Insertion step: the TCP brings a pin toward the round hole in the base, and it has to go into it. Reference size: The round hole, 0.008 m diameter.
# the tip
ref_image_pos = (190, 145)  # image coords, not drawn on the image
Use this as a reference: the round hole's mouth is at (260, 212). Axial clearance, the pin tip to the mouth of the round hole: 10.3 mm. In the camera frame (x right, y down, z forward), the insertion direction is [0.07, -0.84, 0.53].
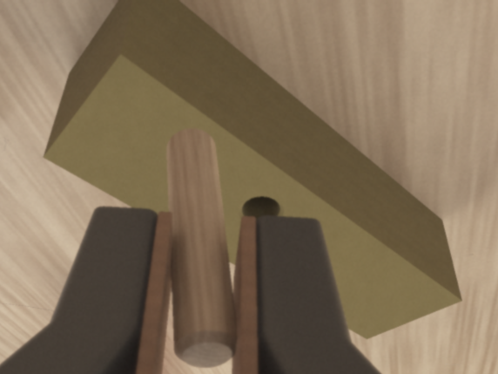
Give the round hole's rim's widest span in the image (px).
38 px
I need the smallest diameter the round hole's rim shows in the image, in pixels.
26 px
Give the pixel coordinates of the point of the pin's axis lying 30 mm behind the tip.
(202, 295)
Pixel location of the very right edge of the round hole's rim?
(280, 212)
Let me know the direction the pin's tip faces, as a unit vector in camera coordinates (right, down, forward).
[-0.05, -0.81, 0.59]
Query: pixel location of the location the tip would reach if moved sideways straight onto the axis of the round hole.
(261, 251)
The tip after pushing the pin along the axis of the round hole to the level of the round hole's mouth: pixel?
(194, 103)
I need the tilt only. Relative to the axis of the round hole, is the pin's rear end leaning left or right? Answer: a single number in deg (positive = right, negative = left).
+7
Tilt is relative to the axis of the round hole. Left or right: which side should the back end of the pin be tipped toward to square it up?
Left
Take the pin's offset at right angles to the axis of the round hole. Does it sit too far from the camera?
No.
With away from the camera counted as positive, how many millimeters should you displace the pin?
26.3 mm
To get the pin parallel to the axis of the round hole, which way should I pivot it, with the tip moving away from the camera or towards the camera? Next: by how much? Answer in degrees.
Towards, 4°
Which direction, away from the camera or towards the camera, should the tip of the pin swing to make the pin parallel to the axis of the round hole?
Towards
